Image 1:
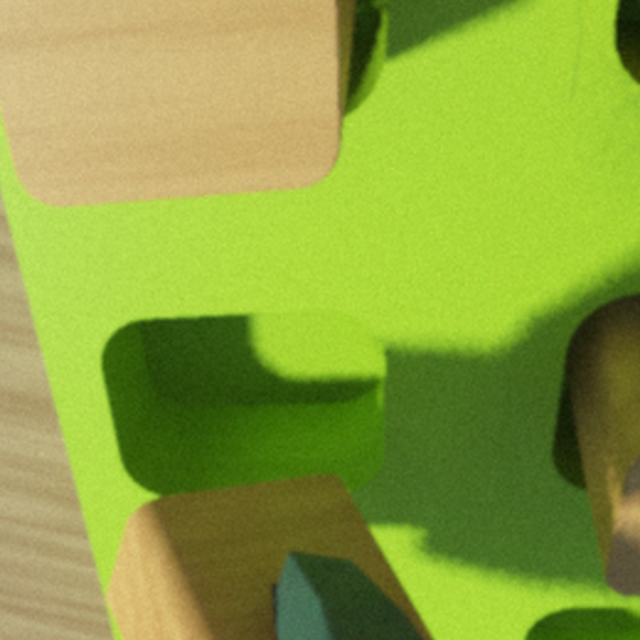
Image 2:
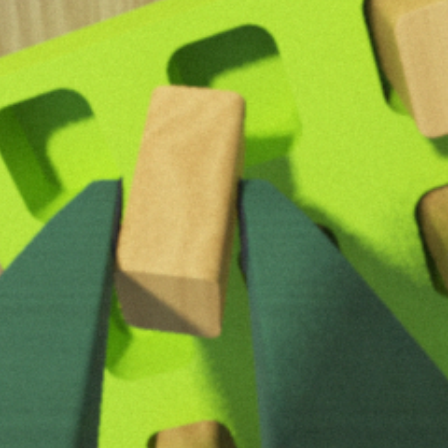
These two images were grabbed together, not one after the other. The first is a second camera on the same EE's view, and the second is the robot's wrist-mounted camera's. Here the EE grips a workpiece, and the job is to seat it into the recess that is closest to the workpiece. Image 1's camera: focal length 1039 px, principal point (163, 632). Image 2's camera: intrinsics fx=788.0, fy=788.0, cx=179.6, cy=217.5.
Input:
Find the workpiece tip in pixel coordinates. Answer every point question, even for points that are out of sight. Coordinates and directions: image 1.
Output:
(222, 540)
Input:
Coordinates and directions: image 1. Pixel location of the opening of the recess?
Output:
(243, 412)
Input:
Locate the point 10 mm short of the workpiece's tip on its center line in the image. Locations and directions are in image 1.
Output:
(260, 619)
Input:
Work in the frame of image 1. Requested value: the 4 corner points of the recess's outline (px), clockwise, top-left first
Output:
(90, 321), (385, 306), (383, 495), (128, 499)
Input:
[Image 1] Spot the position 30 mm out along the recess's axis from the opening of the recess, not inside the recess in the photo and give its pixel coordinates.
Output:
(207, 612)
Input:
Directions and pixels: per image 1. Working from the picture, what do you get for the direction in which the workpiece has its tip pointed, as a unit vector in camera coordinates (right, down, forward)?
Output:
[-0.35, -0.81, 0.47]
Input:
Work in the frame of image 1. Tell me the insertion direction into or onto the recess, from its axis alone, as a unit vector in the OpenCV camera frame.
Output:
[0.16, -0.72, 0.68]
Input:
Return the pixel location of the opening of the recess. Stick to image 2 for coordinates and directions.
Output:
(235, 101)
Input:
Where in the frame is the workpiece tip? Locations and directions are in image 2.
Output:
(200, 128)
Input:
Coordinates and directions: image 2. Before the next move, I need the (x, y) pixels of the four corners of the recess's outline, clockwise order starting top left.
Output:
(157, 53), (268, 15), (309, 148), (205, 179)
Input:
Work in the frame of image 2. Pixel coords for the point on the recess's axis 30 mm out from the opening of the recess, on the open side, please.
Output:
(236, 159)
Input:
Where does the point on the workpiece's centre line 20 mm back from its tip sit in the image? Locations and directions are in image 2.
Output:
(184, 217)
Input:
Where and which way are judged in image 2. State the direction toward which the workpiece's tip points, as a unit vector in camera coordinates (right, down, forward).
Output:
[0.15, -0.85, 0.51]
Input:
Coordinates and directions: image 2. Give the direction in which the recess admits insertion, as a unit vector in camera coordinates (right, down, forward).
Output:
[0.05, -0.46, 0.89]
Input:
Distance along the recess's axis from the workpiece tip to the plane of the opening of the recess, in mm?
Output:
13.0 mm
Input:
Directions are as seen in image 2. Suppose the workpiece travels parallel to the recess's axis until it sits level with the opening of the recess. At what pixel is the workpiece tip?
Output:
(202, 105)
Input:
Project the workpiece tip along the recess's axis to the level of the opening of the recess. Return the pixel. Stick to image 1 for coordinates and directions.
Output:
(236, 463)
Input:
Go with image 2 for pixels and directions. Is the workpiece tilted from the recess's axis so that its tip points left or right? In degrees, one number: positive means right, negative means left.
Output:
6
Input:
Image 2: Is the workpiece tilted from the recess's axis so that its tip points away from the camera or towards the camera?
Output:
Towards
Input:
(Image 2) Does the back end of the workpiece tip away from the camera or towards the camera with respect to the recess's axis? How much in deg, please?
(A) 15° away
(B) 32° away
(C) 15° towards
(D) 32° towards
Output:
B
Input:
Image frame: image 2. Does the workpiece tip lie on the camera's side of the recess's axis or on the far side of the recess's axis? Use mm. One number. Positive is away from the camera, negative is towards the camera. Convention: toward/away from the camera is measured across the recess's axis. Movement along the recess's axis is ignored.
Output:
1.0
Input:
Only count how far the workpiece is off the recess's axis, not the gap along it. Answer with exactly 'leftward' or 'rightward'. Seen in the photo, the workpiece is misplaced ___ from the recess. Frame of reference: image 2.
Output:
leftward
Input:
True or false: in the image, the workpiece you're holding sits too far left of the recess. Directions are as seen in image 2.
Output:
True
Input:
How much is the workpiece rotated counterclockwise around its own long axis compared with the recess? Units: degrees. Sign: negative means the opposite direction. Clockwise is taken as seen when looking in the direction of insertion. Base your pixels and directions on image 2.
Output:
-20
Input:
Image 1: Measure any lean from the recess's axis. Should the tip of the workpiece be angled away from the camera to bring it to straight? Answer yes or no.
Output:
yes
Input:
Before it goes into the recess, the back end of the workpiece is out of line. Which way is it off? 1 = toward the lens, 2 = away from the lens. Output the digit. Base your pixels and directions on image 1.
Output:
2
